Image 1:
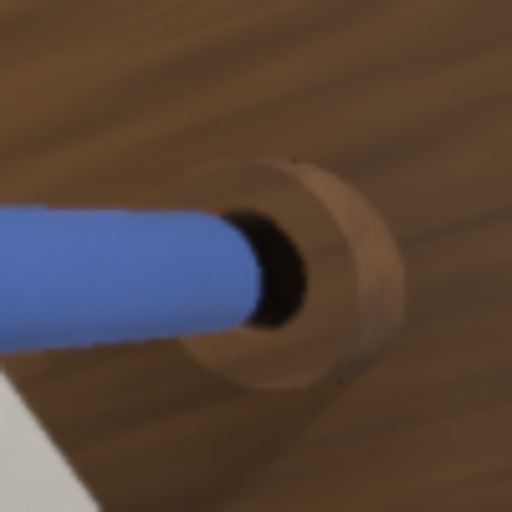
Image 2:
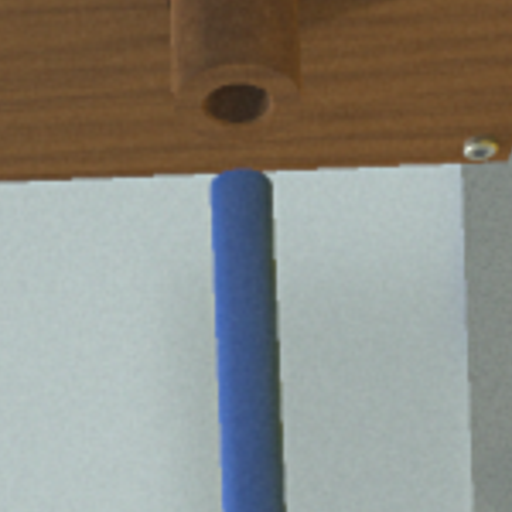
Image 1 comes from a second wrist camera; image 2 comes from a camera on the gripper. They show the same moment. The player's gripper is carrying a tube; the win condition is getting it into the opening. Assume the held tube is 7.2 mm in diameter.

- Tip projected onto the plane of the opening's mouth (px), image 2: [238, 106]
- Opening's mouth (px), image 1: [249, 270]
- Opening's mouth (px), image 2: [238, 106]
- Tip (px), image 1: [205, 271]

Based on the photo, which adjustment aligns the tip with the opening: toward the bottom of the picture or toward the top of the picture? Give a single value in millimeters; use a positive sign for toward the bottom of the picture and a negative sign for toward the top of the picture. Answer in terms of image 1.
0
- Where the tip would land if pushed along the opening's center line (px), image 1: [249, 270]
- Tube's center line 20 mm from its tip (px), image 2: [248, 358]
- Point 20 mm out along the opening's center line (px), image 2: [244, 277]
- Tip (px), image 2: [241, 185]
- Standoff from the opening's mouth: 9 mm
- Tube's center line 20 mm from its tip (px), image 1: [93, 275]
